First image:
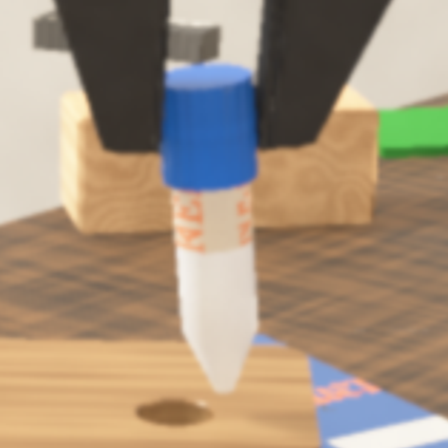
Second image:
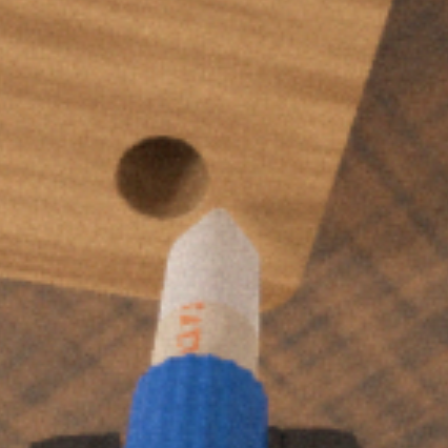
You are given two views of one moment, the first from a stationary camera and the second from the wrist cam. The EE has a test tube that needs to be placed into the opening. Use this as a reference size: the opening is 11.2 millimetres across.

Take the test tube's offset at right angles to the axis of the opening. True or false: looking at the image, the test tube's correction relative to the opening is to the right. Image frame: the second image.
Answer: False

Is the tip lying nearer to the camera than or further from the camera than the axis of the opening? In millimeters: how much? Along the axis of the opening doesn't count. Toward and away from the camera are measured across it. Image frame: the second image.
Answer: 3 mm further

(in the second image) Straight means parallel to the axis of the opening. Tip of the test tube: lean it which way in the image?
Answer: Left

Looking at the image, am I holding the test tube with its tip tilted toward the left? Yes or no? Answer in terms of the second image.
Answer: No

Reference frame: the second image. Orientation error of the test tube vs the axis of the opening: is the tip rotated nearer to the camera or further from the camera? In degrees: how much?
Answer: 1.4° nearer
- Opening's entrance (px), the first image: (175, 412)
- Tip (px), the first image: (224, 389)
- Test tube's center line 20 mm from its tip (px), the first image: (215, 257)
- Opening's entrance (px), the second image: (163, 180)
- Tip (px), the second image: (219, 217)
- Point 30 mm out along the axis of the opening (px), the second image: (163, 338)
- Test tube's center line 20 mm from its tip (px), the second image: (208, 325)
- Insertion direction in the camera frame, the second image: [-0.06, -0.72, 0.70]
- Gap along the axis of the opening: 4 mm
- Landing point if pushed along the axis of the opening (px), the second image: (217, 199)
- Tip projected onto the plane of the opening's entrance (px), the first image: (223, 416)

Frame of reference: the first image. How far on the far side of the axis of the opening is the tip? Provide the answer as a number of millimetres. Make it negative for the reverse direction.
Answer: -1

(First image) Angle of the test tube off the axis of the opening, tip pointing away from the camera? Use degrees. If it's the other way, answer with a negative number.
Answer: 2.7

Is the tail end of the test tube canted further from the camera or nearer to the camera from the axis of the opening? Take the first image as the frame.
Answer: Nearer
